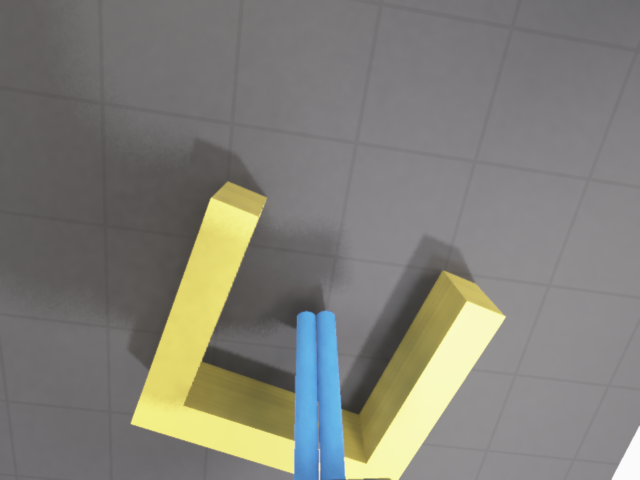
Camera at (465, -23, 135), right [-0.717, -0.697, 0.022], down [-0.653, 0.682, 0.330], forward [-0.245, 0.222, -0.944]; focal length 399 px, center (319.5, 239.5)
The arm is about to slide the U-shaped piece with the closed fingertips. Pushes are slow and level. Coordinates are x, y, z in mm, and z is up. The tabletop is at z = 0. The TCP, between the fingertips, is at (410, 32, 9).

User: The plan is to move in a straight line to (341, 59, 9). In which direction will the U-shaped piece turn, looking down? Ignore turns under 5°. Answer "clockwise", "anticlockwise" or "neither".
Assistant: clockwise

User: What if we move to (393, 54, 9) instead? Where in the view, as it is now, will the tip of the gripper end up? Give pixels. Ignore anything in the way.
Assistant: (307, 388)

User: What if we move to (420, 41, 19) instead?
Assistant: (277, 343)
